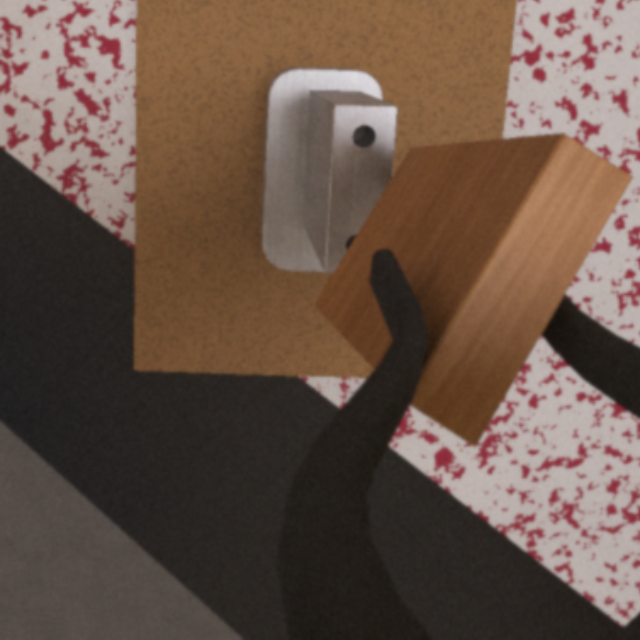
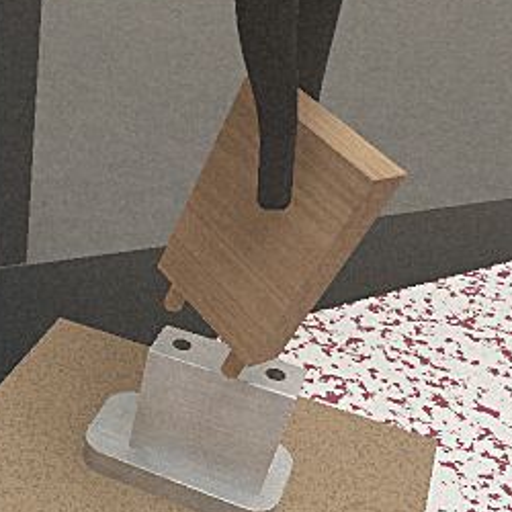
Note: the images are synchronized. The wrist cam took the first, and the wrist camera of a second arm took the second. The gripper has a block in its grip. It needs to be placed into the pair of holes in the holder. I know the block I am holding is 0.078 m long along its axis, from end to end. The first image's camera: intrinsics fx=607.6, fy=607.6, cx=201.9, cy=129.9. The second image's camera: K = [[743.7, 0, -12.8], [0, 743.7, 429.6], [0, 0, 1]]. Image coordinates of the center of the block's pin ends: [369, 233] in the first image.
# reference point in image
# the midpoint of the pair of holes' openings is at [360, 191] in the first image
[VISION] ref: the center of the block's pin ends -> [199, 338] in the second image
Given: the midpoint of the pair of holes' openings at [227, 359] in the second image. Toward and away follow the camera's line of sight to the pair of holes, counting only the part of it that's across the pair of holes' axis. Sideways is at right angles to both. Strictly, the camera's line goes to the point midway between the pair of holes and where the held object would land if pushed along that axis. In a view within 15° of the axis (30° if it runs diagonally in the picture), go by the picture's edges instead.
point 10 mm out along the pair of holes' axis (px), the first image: [369, 201]
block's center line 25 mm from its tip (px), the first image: [399, 244]
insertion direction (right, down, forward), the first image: [0.02, -0.16, 0.99]
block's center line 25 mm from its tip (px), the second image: [231, 281]
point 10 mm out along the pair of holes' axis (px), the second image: [234, 334]
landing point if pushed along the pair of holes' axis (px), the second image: [195, 352]
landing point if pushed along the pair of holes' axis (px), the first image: [364, 227]

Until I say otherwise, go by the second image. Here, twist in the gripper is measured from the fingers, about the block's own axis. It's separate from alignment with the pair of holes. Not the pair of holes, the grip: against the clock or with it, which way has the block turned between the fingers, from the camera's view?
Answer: with

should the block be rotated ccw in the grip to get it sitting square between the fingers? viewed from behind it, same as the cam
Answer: yes

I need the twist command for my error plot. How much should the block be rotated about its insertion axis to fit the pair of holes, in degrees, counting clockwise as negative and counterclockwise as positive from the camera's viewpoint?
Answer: 31°

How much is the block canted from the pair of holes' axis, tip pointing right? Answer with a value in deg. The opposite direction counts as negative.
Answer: -12

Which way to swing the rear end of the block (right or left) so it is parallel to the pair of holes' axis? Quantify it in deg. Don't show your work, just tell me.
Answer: 12° left

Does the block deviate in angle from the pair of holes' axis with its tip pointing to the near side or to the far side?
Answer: far side

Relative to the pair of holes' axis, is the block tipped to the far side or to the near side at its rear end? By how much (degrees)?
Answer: 4° to the near side
